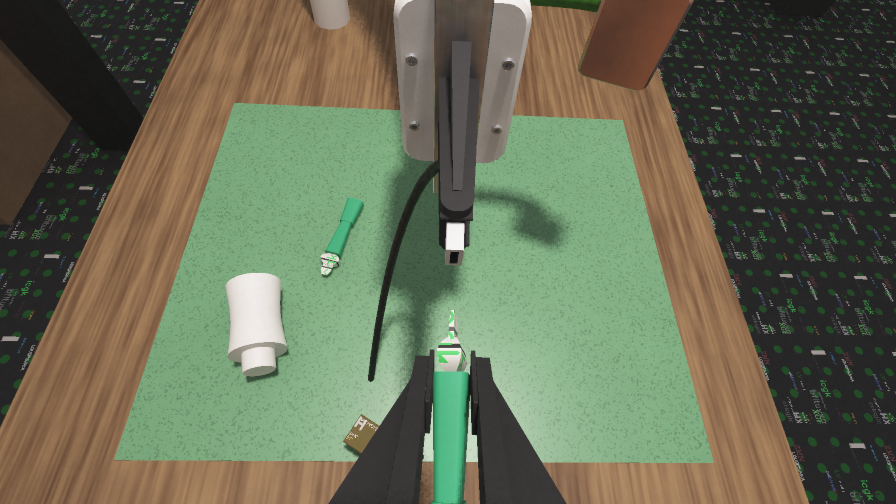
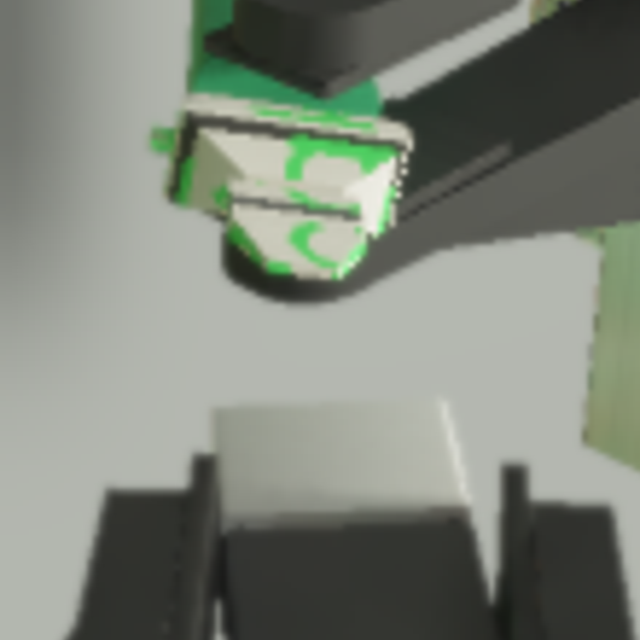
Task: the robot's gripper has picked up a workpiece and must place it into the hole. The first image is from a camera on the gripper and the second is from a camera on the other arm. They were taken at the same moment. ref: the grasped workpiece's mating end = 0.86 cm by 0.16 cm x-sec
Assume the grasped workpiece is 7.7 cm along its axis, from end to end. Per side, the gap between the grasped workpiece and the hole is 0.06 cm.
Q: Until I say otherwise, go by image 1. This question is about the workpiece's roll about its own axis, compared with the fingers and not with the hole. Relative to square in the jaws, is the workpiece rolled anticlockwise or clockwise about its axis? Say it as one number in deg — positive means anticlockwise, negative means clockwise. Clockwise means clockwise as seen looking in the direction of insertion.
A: +8
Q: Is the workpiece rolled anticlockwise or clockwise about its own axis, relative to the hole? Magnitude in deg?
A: anticlockwise, 10°
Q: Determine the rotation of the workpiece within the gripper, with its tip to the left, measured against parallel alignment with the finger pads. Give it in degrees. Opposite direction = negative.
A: 0
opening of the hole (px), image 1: (454, 257)
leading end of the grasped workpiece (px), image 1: (453, 312)
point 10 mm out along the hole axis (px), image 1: (453, 285)
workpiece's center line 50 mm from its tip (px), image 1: (449, 490)
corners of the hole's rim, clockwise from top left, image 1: (450, 251), (458, 252), (457, 263), (449, 263)
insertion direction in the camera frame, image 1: [0.03, -0.91, 0.41]
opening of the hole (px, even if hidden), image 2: (327, 448)
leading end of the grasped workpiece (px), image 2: (302, 269)
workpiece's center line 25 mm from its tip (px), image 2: (276, 93)
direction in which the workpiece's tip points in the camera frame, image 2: [0.09, 0.32, -0.94]
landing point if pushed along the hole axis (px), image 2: (330, 443)
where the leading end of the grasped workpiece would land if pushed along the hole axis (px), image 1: (455, 257)
